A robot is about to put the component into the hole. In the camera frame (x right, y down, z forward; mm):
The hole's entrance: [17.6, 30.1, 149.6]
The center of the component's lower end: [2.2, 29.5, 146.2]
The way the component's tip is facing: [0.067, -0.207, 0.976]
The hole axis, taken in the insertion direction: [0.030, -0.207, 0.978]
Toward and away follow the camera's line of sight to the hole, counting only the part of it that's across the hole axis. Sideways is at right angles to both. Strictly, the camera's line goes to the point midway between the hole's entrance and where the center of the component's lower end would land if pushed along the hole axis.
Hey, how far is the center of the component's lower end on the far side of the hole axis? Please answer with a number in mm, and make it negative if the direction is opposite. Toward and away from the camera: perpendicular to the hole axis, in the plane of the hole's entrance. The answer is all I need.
-2.8
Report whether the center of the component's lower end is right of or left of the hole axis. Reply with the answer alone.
left
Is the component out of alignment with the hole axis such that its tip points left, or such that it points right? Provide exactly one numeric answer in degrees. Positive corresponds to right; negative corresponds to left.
2
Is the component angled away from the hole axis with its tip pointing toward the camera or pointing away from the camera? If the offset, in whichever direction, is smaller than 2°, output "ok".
ok
